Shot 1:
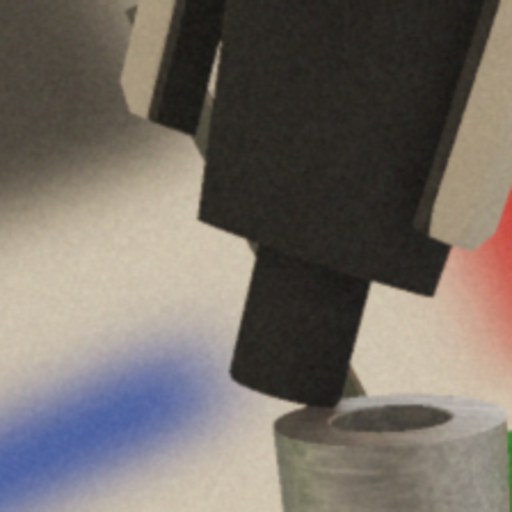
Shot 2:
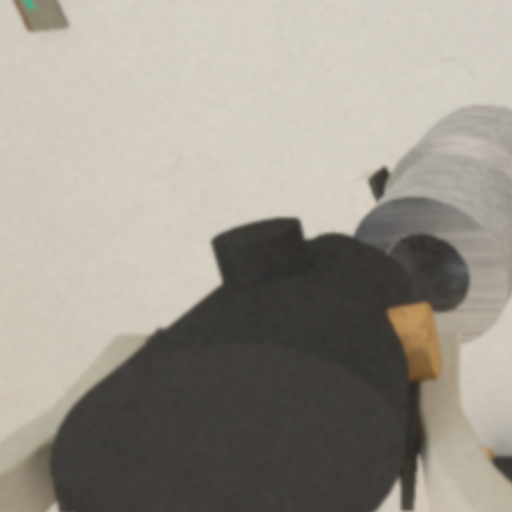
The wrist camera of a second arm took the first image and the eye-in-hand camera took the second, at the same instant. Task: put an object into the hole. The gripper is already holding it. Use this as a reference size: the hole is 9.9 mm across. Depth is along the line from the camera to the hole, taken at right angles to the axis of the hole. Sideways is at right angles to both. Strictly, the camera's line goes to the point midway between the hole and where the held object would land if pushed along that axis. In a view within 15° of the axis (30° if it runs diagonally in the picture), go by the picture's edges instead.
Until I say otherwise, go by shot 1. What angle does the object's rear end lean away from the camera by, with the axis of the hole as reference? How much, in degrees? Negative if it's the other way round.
1

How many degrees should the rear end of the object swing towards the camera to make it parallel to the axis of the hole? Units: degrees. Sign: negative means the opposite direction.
1

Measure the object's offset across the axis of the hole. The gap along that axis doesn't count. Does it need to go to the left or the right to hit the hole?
right

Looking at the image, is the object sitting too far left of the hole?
Yes

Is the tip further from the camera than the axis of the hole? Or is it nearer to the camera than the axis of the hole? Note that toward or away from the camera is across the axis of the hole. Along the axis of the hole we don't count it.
further

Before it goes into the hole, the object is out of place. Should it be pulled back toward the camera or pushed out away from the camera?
Pulled back

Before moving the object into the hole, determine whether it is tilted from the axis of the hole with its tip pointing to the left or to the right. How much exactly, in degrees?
left, 19 deg

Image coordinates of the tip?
[284, 390]

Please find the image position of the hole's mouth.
[392, 417]

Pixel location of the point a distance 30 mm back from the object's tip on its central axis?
[375, 22]

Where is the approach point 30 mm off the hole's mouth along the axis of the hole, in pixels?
[360, 7]

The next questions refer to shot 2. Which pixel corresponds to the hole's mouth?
[426, 274]

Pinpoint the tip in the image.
[336, 270]

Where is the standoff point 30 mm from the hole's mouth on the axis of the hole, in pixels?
[309, 436]

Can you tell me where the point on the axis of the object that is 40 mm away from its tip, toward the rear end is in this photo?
[244, 427]

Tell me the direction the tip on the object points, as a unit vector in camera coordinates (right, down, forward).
[0.06, -0.35, 0.93]

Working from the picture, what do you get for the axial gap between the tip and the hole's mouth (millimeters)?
1.6 mm

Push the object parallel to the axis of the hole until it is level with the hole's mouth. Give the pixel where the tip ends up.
[342, 264]

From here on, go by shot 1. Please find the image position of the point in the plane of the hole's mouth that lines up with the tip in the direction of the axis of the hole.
[286, 408]

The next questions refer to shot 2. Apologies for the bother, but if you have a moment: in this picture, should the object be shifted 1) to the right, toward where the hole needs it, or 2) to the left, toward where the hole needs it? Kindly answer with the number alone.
1
